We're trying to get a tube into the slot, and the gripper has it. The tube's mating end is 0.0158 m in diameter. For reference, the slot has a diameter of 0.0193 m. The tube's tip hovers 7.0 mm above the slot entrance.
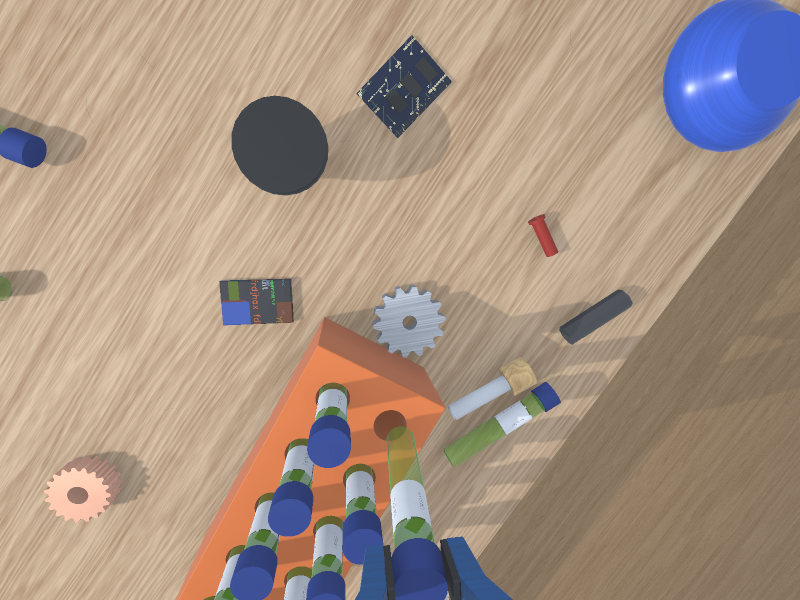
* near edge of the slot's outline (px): [386, 410]
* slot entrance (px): [390, 425]
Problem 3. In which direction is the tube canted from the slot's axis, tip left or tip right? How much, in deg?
right, 4°
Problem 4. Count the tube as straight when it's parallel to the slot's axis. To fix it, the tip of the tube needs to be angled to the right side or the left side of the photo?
It needs to be angled to the left side.
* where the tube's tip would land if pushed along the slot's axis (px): [398, 432]
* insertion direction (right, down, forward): [-0.13, -0.18, 0.98]
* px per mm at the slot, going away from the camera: 1.6
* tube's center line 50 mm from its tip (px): [408, 499]
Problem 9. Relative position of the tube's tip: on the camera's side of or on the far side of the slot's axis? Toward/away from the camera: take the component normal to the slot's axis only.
far side
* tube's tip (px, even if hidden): [400, 438]
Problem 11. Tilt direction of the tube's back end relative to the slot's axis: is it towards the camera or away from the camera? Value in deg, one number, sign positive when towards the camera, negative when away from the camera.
-2
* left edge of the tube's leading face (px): [388, 440]
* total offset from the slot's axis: 6.6 mm
